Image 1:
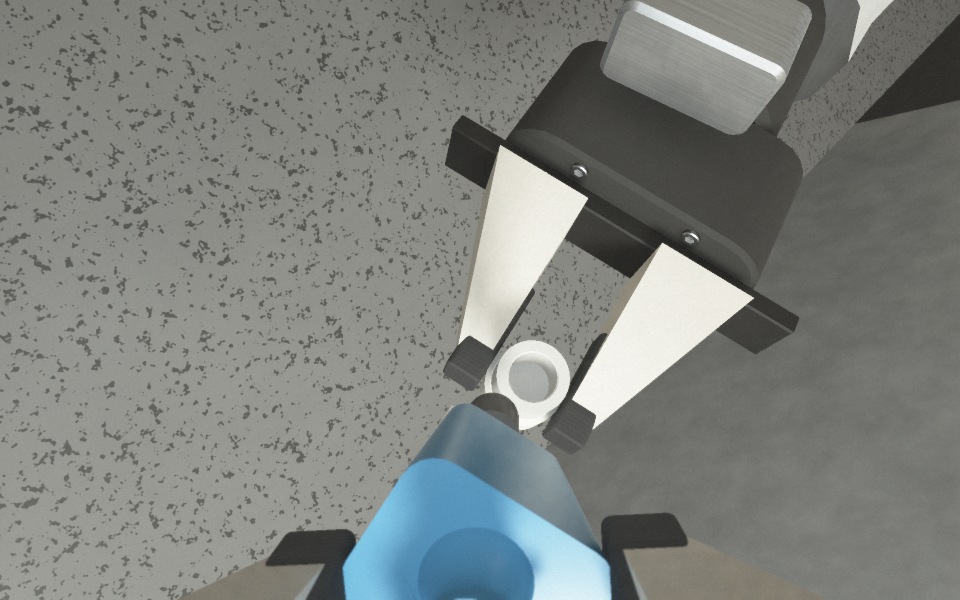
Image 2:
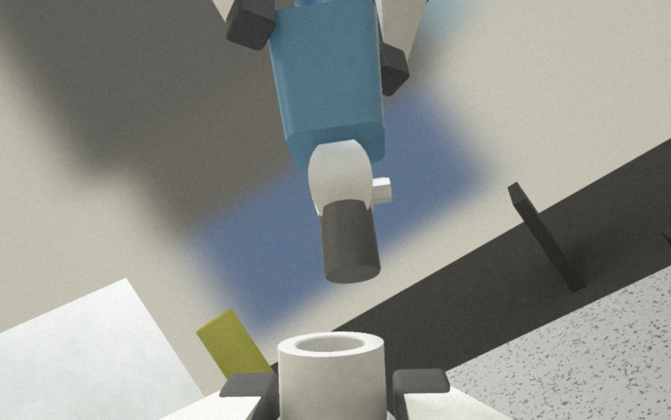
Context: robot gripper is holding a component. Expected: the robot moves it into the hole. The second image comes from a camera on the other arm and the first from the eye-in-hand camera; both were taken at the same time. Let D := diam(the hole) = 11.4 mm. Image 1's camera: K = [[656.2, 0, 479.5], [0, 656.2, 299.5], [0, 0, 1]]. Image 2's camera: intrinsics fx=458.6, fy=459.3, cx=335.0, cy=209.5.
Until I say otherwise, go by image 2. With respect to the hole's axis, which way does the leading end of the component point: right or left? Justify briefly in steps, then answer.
Leading end at (352, 274)
50 mm back along its center line: (328, 79)
If it were straight, that would be at (341, 24)
The difference has a component of 14.5 px left
At about 4.49 px/mm, that's 14.5 / 4.49 = 3.2 mm
Its back end leans asin(3.2 / 50) = 4° that way, so its leading end points right
Answer: right

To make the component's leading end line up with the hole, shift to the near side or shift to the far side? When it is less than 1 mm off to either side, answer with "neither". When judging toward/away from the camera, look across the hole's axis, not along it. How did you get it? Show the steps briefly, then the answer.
Image 2: leading end at (352, 274), hole at (330, 342)
Image 1: leading end at (492, 417), hole at (533, 376)
Let g be the gap along the axis, d the offset away from image 2's camera, and s the offset to the right in image 2
s ≈ 4.4 mm
In image 2 it looks 12.5 mm out along the axis: 0.98 g + 0.22 d - 0.01 s = 12.5
In image 1 it looks -12.2 mm out along the axis: 0.23 g - 0.92 d - 0.32 s = -12.2
Solving: g = 9.6 mm, d = 14.1 mm
Answer: near side

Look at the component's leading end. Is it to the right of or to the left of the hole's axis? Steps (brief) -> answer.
Leading end at (352, 274), hole at (330, 342)
Gap along the axis ≈ 9.7 mm
Pushed straight in, it lands at (355, 325)
Its miss has a component of 25.0 px right
Scale that way ≈ 5.62 px/mm
Offset = 25.0 / 5.62 = 4.4 mm
Answer: right

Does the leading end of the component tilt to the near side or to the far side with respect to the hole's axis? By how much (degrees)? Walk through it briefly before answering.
If it were straight, the component would be seen about 85° from end-on
It's seen about 109° from end-on
Its back end leans 109 - 85 = 24° to the far side, so its leading end points to the near side
Answer: 24° to the near side
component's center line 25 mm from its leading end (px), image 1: (488, 460)
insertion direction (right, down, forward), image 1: [-0.09, 0.27, 0.96]
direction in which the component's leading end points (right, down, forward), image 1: [0.05, -0.12, 0.99]
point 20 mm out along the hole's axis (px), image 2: (325, 219)
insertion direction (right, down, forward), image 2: [0.04, 1.00, -0.06]
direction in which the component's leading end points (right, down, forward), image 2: [0.10, 0.89, -0.45]
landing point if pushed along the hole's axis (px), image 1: (487, 421)

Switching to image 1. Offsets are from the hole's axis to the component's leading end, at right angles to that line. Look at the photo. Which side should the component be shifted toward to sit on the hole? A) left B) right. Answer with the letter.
B

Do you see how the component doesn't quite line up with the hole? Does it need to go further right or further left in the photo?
It needs to go further right.
